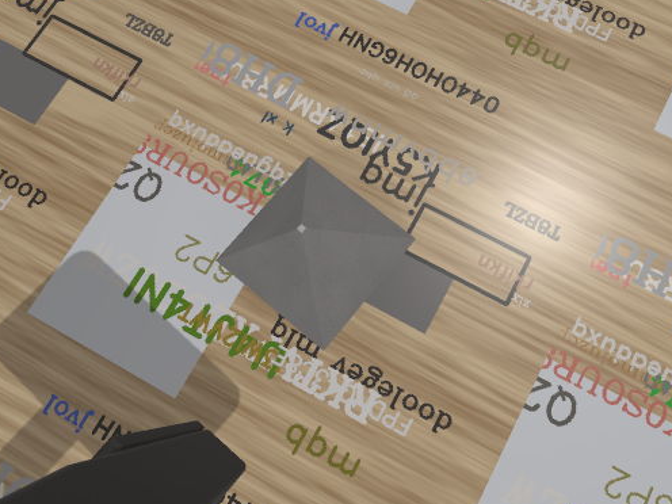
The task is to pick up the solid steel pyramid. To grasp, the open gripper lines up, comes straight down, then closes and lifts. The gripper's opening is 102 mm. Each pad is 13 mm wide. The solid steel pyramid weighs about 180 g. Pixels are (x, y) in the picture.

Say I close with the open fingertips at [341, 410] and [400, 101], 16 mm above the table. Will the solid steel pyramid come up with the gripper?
No.
